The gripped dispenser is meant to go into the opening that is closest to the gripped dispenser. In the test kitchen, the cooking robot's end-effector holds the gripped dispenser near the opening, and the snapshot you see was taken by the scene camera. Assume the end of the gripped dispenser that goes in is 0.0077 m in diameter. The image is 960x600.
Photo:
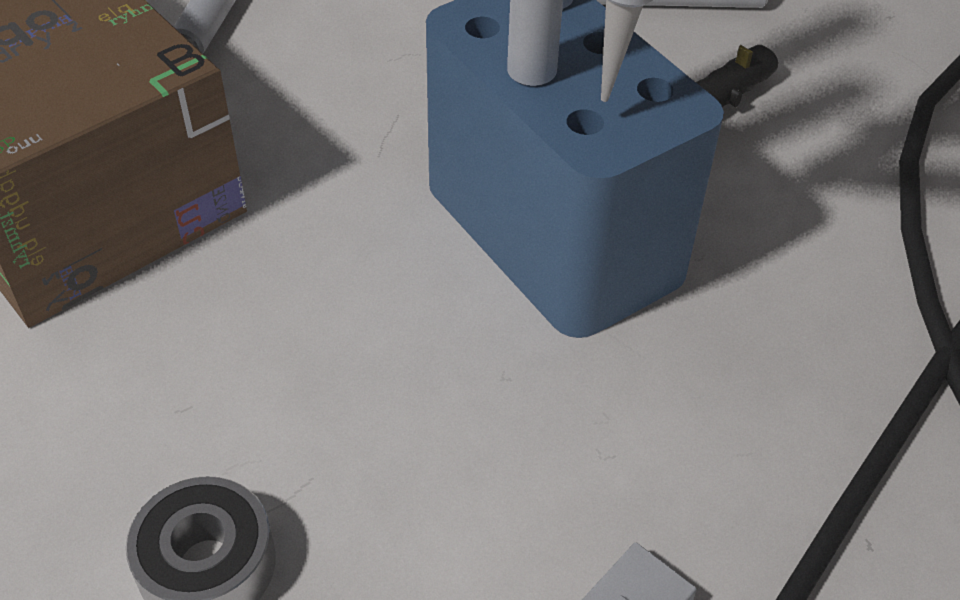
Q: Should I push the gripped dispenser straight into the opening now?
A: No. Tilt the gripped dispenser's top 4° to the left and 9° nearer to the camera, pivoting on its leading end. Move the gripped dispenser 0.35 cm to the left. Then slide it straight in.
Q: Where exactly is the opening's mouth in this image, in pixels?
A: [585, 122]
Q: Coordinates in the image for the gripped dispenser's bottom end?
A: [604, 99]
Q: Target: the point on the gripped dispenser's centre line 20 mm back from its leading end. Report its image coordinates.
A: [622, 14]
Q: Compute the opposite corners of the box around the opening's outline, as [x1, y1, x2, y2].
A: [566, 109, 604, 134]
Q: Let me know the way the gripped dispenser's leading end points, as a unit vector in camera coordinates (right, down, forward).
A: [-0.11, 0.74, 0.67]
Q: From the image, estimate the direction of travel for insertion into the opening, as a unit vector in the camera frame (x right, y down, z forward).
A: [-0.02, 0.64, 0.77]
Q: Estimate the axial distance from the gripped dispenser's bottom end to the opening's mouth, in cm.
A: 0.66 cm
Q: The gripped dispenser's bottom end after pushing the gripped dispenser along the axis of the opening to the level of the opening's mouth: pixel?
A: [601, 123]
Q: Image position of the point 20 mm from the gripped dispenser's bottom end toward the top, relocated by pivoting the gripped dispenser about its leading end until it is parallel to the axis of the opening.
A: [614, 21]
